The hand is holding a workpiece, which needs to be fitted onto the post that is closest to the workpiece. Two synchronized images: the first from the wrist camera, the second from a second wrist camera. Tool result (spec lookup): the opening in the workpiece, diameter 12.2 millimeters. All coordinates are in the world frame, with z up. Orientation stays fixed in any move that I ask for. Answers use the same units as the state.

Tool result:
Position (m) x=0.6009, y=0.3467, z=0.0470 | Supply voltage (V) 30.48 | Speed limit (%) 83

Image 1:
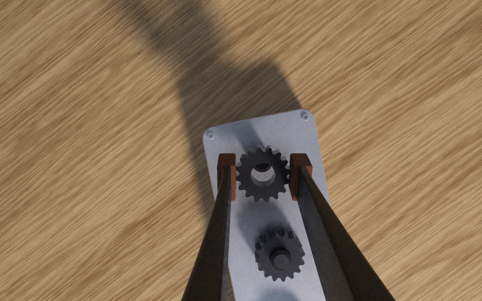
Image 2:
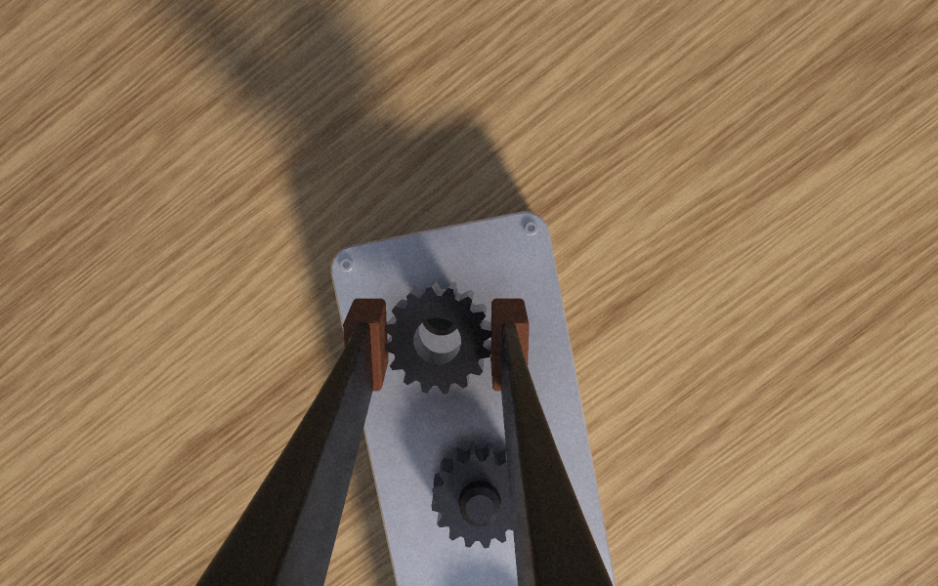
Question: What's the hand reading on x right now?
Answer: 0.6009
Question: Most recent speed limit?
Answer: 83%
